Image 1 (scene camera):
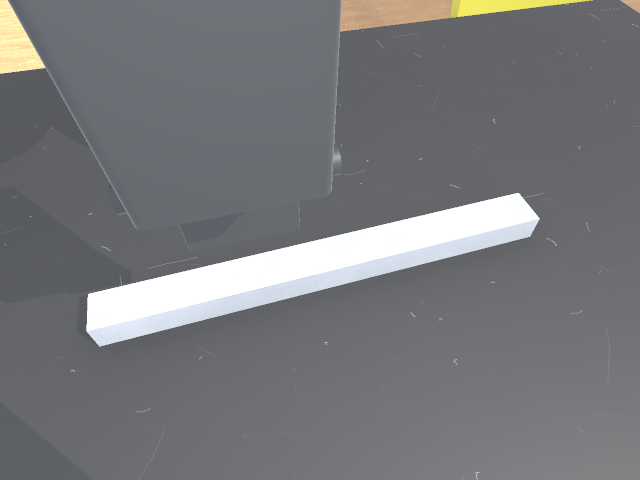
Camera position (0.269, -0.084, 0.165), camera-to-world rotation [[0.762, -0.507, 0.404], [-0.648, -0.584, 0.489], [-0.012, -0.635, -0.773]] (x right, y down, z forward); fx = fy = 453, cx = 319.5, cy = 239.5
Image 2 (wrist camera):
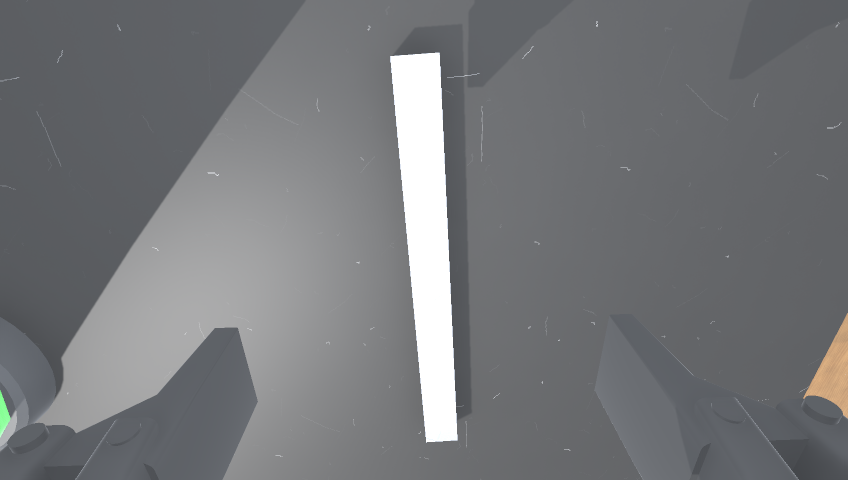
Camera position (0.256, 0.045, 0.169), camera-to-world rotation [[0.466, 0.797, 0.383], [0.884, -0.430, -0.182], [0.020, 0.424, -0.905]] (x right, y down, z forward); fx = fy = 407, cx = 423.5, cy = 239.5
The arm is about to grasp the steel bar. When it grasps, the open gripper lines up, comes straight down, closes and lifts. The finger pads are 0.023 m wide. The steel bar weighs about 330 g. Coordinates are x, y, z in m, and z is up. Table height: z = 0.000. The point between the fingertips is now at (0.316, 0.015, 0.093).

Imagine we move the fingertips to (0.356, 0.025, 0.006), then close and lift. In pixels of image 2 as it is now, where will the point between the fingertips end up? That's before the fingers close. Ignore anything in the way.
(479, 282)

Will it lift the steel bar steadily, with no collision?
Yes.

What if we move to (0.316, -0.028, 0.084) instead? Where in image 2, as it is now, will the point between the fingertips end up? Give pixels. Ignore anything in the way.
(288, 396)

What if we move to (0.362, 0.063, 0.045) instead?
(595, 307)

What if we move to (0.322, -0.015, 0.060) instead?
(352, 338)

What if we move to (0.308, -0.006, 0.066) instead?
(350, 306)

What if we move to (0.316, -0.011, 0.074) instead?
(346, 349)

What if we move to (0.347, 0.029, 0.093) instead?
(527, 420)

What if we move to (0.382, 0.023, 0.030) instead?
(507, 357)
